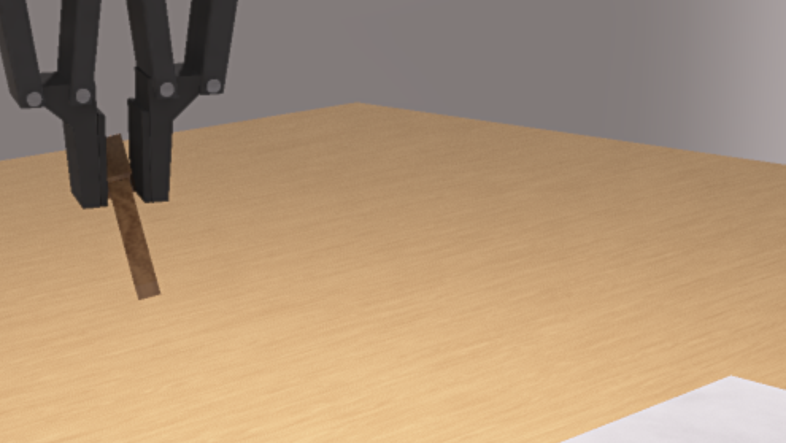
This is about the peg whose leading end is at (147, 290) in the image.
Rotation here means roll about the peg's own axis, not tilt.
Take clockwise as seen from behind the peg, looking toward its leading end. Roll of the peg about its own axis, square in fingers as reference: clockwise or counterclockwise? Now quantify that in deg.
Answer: 16 deg clockwise
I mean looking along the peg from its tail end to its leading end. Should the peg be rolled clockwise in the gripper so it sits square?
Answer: no
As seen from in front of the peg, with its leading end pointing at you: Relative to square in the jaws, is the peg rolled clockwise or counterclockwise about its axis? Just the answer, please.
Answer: counterclockwise
